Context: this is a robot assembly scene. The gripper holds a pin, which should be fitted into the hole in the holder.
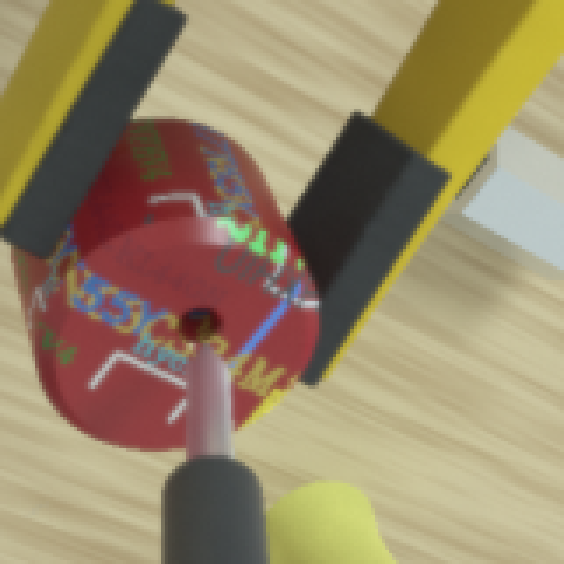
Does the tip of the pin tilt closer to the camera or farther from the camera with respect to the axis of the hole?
farther
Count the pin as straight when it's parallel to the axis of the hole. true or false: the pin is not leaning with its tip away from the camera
false
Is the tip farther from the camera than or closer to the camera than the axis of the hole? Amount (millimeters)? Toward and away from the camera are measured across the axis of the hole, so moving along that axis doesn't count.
closer, 0.1 mm
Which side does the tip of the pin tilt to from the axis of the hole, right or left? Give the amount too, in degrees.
right, 7.5°
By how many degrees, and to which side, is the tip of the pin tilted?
7.5° to the right
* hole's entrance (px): (199, 328)
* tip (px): (205, 345)
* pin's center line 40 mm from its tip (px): (213, 525)
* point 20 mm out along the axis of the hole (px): (236, 434)
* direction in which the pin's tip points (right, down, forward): [0.00, -0.50, 0.86]
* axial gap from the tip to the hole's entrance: 3.6 mm
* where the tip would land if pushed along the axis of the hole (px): (199, 327)
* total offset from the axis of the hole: 0.1 mm
